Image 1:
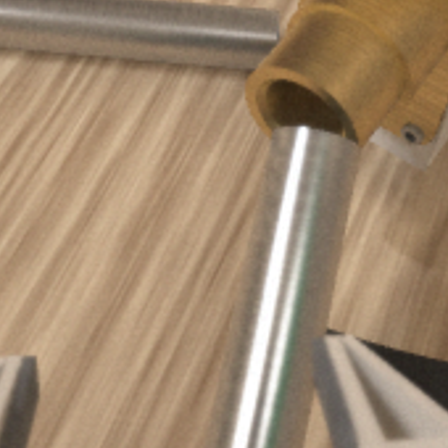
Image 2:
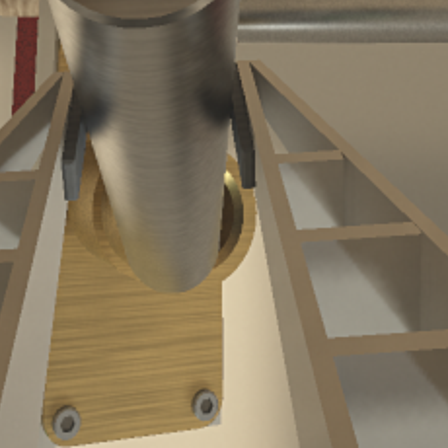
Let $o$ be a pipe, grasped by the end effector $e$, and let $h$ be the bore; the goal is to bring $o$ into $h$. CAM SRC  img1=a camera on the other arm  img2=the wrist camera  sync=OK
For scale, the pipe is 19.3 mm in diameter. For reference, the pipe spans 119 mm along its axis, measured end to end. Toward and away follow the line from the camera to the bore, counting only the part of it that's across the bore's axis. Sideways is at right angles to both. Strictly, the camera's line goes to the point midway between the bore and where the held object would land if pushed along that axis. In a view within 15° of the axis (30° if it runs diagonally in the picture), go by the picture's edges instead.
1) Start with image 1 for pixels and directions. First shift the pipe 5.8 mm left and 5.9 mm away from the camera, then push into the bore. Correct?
No. Swing the pipe's tail end 26.2° left and 15.7° toward the camera, pivoting on its tip. Then make that move, and guide it straight in.
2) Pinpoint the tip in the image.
x=316, y=141
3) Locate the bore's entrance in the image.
x=299, y=119
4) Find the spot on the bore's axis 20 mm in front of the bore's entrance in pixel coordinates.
x=249, y=180
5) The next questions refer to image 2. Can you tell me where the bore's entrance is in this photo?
x=194, y=215
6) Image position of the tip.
x=172, y=241
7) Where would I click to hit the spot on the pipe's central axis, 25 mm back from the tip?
x=168, y=208
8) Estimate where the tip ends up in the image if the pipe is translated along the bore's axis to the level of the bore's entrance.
x=162, y=237
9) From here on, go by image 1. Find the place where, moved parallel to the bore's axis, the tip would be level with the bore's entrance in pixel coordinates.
x=330, y=124
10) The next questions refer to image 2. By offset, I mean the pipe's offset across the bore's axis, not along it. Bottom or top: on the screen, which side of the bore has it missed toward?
bottom
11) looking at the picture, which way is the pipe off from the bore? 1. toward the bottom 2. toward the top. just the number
1
